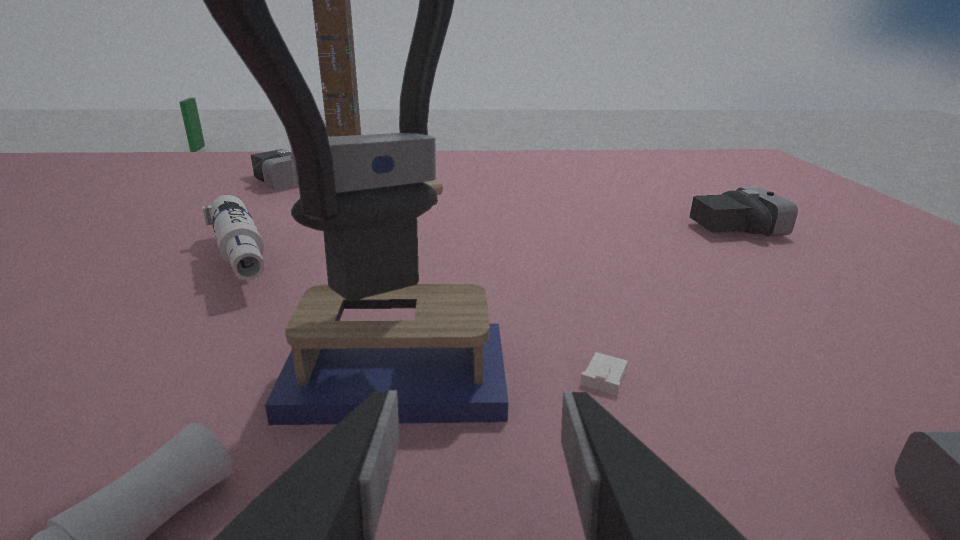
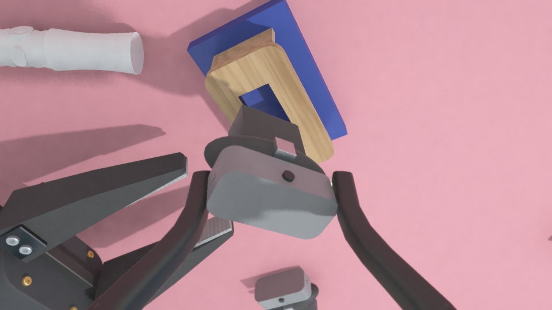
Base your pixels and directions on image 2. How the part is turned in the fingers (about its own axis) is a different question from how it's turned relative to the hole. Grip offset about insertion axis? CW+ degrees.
+26°
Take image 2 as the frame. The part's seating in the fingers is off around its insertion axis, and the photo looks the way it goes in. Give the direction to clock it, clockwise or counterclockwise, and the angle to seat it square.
counterclockwise, 26°
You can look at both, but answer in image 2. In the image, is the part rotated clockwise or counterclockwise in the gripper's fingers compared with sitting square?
clockwise
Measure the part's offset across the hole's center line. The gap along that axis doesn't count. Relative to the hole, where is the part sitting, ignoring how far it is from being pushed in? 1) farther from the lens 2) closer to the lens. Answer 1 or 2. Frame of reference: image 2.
1
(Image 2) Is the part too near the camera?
No
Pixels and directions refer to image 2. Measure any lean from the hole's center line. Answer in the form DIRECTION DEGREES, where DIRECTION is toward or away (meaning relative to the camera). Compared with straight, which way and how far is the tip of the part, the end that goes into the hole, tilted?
away 3
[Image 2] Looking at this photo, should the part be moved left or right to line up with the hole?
It should be moved right.
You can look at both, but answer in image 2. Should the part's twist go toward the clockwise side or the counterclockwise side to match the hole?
clockwise
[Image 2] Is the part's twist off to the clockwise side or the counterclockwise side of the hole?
counterclockwise
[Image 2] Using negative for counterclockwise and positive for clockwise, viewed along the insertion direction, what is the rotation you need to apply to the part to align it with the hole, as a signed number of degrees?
+36°
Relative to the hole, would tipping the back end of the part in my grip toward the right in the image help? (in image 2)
No
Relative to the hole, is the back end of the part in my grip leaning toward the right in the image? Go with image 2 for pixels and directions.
Yes
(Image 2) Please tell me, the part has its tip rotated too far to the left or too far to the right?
Too far to the left.
